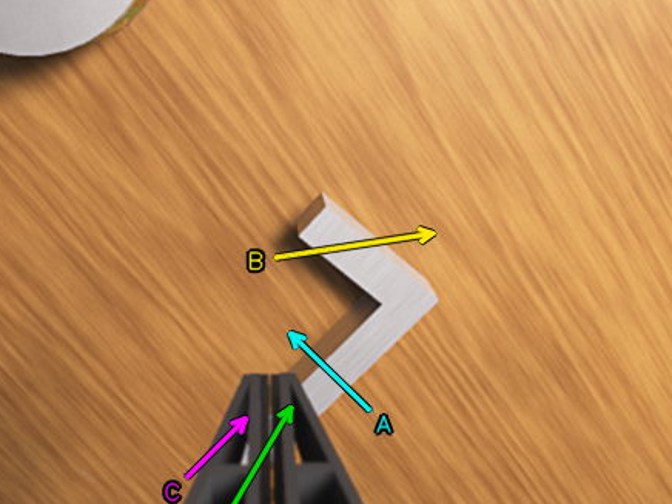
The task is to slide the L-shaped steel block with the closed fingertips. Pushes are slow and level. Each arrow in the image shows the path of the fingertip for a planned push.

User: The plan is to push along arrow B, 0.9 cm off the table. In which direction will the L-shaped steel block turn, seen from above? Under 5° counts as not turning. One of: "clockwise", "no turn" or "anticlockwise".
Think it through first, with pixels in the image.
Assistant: The push goes from (276, 257) to (432, 233).
In the image, it goes mostly right.
The center of mass is at (333, 335).
The push's line passes above the center of mass.
Pushing right, above the center of mass, turns it clockwise.
Answer: clockwise
